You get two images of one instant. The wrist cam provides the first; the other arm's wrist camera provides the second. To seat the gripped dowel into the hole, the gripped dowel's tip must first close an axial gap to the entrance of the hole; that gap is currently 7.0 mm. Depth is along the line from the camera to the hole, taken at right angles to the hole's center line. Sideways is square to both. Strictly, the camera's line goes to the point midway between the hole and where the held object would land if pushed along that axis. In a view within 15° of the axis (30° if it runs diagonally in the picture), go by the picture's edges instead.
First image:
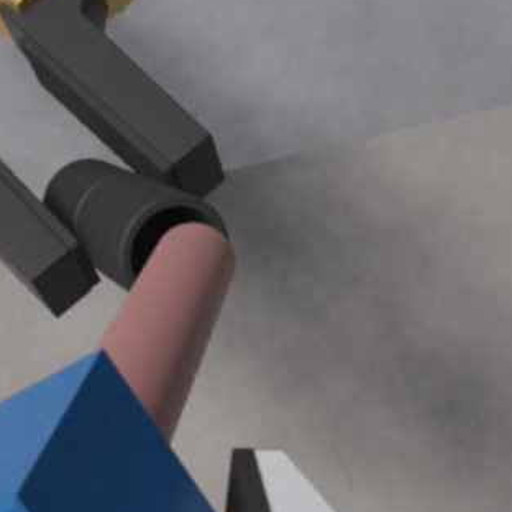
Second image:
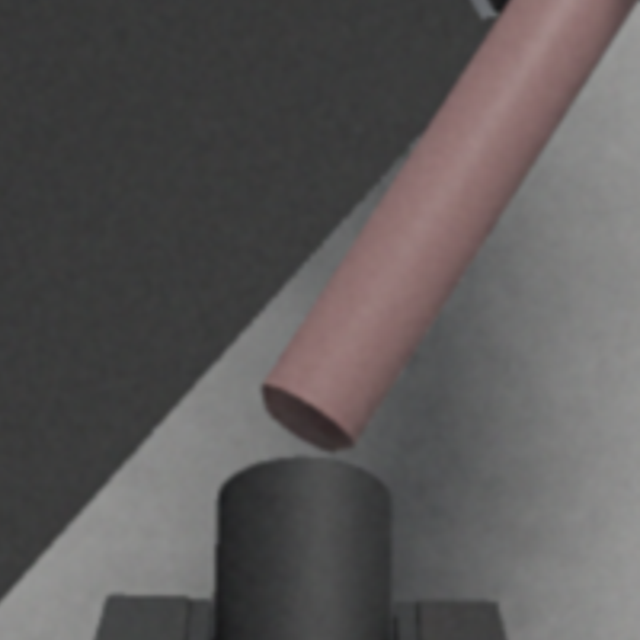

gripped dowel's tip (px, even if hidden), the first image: (196,258)
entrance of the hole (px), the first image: (176,253)
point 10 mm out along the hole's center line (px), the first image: (205,270)
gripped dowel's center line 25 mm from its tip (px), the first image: (158,336)
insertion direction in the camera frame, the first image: [-0.26, -0.20, 0.94]
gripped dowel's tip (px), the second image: (300,428)
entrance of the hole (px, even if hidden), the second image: (304,497)
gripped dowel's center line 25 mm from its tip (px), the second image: (436,216)
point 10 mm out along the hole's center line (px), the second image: (306,405)
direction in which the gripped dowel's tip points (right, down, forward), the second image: [-0.52, 0.84, -0.14]
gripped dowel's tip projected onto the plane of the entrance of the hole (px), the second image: (299,493)
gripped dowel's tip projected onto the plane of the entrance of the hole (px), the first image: (176,247)
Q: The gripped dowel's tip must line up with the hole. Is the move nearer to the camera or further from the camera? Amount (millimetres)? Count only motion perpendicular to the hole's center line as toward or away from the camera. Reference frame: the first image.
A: further, 0.5 mm
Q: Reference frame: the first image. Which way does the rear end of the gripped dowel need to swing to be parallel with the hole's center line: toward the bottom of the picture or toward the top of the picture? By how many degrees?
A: up, 23°
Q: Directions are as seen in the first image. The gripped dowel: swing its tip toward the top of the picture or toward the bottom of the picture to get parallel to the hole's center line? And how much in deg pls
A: down, 23°
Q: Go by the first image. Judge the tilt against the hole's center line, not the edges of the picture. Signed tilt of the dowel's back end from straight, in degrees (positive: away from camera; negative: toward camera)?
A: -26°
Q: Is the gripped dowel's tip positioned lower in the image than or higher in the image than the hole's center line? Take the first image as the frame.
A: higher
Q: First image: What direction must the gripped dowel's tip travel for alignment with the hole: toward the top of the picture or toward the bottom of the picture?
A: down
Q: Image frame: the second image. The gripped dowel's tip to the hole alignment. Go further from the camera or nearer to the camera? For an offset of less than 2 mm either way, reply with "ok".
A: ok
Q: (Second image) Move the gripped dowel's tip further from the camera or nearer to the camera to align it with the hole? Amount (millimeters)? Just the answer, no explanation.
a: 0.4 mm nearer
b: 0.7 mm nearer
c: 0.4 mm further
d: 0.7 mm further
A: d
